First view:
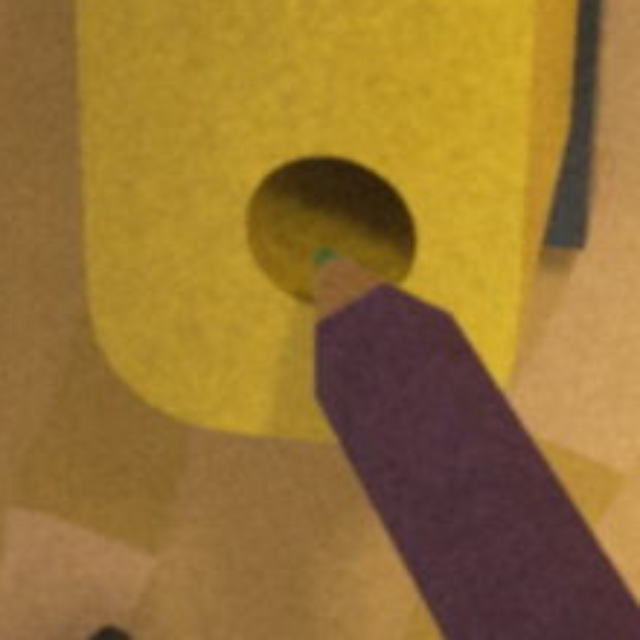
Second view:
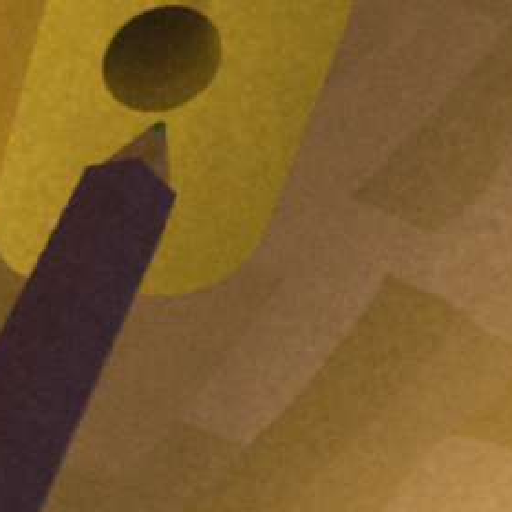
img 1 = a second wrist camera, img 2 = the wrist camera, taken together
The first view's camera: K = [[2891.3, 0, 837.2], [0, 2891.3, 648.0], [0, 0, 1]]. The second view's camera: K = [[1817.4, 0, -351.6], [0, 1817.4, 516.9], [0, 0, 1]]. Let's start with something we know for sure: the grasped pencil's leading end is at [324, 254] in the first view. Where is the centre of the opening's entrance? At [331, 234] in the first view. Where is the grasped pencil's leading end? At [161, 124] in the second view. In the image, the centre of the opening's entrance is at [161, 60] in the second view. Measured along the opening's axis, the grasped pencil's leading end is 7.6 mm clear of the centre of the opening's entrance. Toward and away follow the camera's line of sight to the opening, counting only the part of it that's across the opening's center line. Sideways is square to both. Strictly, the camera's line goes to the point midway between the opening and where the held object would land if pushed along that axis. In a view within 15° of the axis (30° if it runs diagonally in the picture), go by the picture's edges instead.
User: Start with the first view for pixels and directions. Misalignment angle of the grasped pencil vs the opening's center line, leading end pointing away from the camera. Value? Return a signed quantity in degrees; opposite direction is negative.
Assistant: +10
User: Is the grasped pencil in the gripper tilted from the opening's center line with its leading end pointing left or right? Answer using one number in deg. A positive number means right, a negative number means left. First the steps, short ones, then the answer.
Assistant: Leading end at [324, 254]
30 mm back along its center line: [460, 486]
If it were straight, that would be at [226, 513]
The difference has a component of 209.2 px right
At about 19.26 px/mm, that's 209.2 / 19.26 = 10.9 mm
Its rear end leans asin(10.9 / 30) = 21° that way, so its leading end points left
Final answer: -21
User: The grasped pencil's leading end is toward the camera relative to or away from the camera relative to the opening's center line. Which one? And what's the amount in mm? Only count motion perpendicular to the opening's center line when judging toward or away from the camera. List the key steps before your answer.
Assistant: The first view: leading end at [324, 254], opening at [331, 234]
The second view: leading end at [161, 124], opening at [161, 60]
Let g be the gap along the axis, d the offset away from the first view's camera, and s the offset to the right in the first view
s ≈ 0.0 mm
In the first view it looks 1.3 mm out along the axis: 0.48 g + 0.88 d = 1.3
In the second view it looks 5.3 mm out along the axis: 0.52 g - 0.52 d - 0.68 s = 5.3
Solving: g = 7.6 mm, d = -2.6 mm
Final answer: 2.6 mm toward
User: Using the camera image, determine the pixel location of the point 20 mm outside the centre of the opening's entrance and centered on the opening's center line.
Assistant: [273, 389]
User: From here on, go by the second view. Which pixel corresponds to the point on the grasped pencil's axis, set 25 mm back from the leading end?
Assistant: [91, 269]
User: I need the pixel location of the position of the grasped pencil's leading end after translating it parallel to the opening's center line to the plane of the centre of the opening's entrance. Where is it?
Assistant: [145, 83]
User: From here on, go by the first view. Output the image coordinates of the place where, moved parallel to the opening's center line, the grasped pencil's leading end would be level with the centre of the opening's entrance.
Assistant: [344, 199]
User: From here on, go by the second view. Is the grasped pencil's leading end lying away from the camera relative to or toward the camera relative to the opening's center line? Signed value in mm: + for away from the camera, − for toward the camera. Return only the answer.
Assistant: +1.6
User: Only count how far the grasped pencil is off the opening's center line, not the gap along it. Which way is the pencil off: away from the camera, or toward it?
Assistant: away
